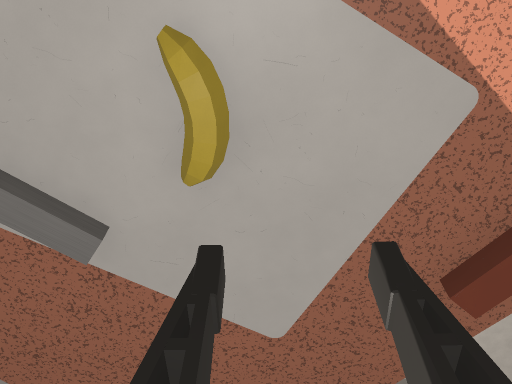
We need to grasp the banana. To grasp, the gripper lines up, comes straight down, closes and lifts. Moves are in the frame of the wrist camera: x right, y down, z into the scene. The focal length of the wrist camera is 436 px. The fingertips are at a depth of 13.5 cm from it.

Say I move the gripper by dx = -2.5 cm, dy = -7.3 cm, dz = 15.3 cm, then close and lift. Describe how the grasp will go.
A finger hits the banana on the way in.
